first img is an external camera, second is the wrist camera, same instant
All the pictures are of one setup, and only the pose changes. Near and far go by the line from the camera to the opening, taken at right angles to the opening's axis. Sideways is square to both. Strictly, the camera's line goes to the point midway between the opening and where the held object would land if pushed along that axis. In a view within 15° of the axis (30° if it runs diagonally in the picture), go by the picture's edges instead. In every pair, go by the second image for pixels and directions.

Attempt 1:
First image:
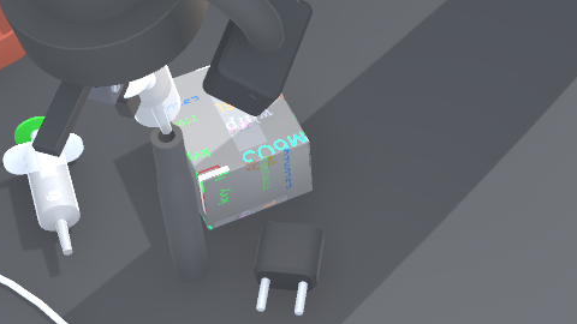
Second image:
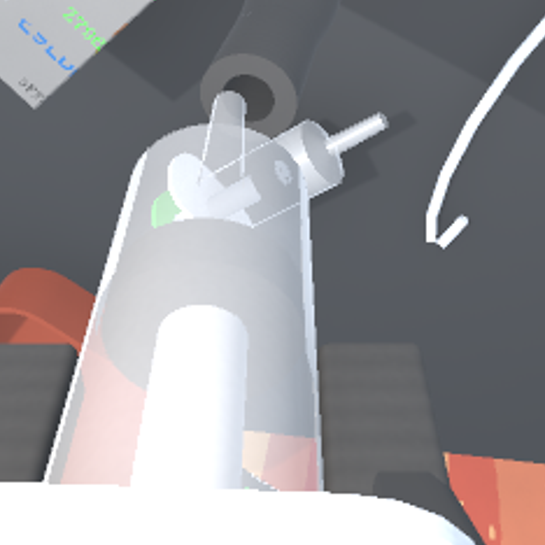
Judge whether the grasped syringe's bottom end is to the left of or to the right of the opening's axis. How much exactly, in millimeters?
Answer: 2.1 mm left
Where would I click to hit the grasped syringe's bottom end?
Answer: [229, 104]
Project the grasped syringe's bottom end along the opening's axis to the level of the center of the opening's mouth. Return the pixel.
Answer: [230, 102]

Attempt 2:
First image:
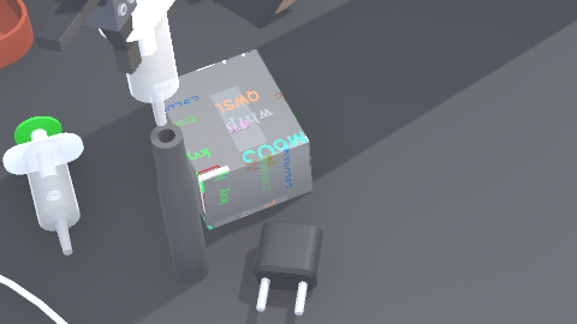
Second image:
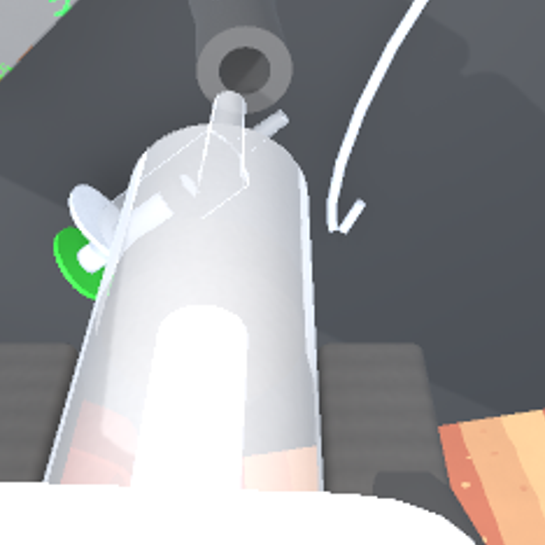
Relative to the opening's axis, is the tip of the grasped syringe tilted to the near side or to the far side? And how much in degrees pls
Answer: 3.4° to the near side
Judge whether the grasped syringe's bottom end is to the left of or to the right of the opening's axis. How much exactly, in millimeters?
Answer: 3.0 mm left
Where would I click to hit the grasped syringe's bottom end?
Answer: [229, 104]
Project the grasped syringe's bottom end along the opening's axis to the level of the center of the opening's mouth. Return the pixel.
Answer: [227, 89]

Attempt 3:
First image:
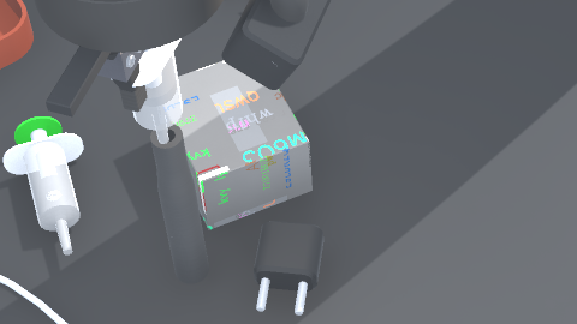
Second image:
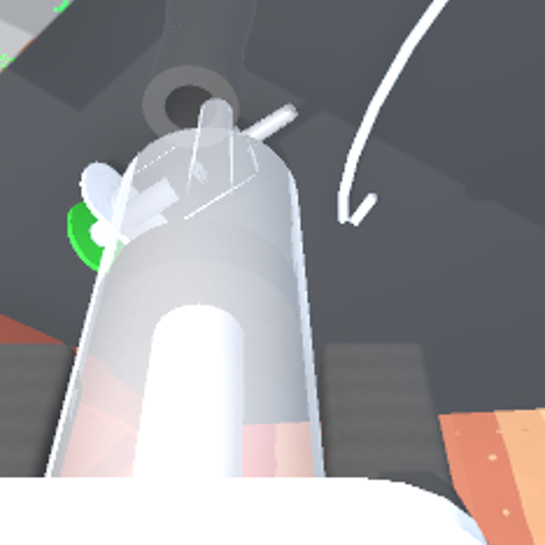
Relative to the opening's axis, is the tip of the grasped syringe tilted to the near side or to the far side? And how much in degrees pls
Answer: 1.9° to the far side
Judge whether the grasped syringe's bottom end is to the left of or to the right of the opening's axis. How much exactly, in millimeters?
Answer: 3.8 mm right
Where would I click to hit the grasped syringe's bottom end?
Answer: [216, 112]
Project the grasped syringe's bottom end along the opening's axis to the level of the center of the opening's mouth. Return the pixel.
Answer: [217, 104]

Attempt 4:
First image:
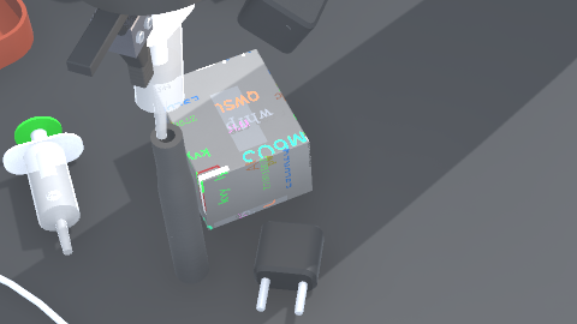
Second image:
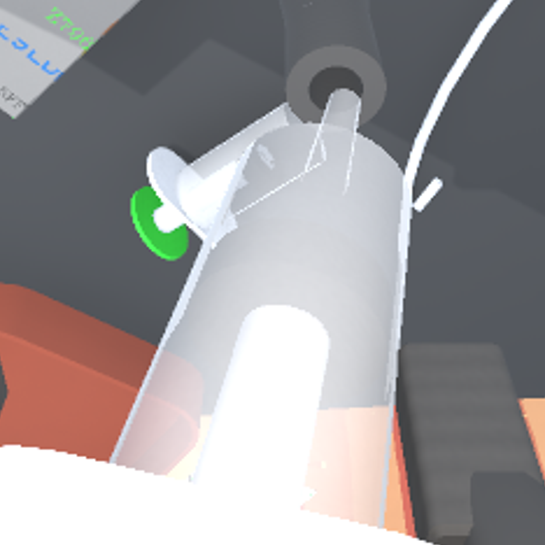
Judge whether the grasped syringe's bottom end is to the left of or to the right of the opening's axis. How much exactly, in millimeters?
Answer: 1.0 mm right
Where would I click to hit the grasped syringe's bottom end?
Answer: [344, 102]
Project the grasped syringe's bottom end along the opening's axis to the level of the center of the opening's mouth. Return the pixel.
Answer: [344, 100]

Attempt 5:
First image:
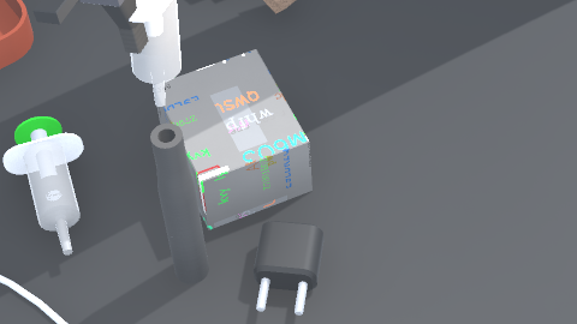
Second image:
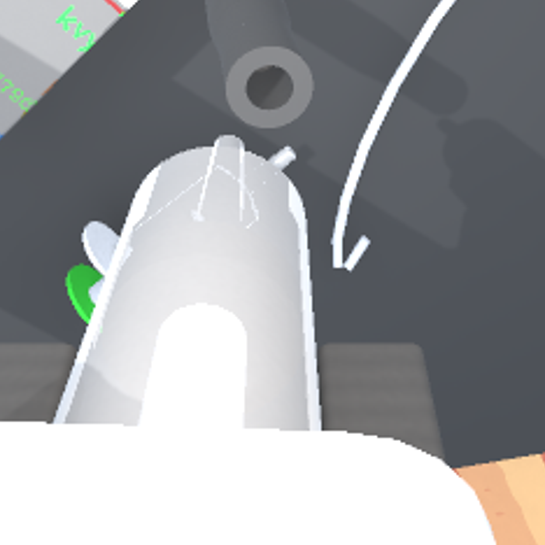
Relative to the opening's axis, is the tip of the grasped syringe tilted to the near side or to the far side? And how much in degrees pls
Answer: 1.7° to the far side
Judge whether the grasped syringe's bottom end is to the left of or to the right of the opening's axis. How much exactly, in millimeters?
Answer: 8.4 mm left
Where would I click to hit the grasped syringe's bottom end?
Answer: [228, 148]
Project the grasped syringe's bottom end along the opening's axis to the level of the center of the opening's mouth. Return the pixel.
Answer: [224, 116]

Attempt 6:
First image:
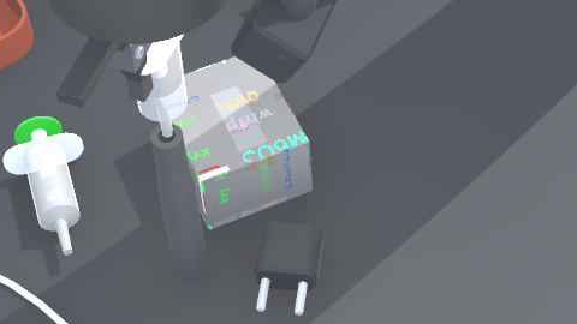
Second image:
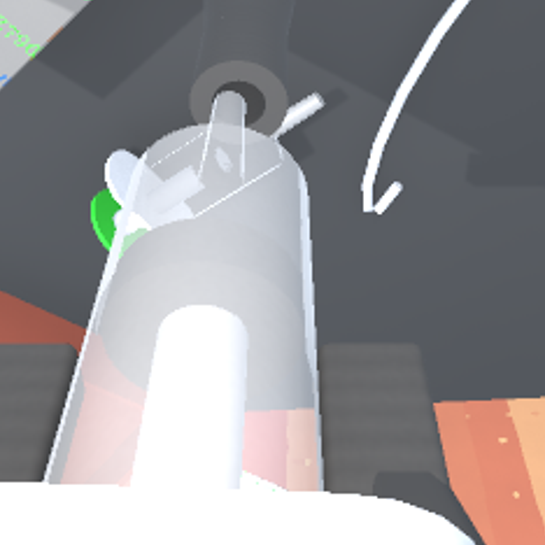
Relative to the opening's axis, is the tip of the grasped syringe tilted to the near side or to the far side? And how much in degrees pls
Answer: 1.4° to the far side
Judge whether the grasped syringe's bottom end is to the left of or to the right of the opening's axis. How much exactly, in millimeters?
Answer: 1.3 mm left
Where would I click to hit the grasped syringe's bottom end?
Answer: [229, 104]
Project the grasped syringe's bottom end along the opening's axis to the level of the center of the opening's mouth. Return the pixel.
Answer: [229, 103]
